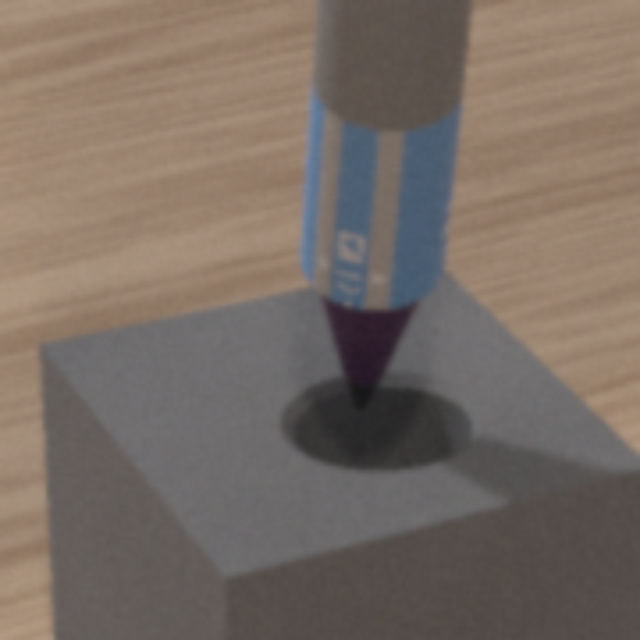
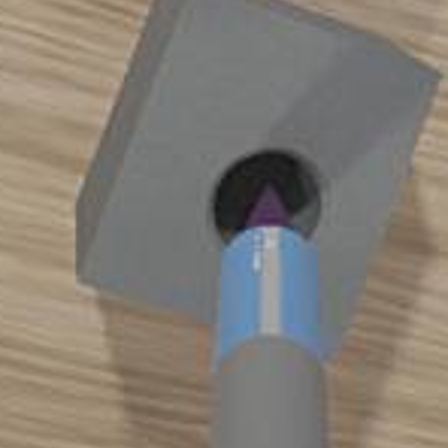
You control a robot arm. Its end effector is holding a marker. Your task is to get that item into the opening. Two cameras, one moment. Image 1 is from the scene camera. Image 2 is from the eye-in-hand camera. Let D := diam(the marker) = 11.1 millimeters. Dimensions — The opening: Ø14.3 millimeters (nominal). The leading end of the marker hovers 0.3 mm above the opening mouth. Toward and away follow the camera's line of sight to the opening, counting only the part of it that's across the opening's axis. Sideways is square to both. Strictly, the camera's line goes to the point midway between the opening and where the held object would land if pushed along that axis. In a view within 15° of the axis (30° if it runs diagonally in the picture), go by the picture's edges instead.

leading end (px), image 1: [360, 405]
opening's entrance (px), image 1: [383, 419]
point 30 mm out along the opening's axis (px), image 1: [383, 79]
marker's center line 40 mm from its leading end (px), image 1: [392, 29]
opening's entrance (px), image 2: [269, 209]
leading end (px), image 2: [269, 190]
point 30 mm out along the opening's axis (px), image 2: [319, 300]
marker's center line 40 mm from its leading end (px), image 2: [269, 419]
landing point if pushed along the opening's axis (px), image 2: [268, 189]
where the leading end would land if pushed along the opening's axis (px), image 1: [360, 409]
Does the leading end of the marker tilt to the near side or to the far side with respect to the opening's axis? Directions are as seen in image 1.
far side
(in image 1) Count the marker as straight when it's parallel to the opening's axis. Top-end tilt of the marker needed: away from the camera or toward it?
The top end needs tilting 17.4° away from the camera.
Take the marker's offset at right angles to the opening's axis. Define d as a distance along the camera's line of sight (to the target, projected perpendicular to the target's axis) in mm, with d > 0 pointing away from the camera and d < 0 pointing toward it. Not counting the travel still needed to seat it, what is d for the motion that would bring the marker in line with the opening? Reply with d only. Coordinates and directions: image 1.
-1.8
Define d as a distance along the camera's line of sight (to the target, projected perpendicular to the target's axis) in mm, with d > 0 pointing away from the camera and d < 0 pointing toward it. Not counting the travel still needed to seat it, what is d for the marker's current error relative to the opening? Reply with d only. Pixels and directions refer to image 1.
1.8
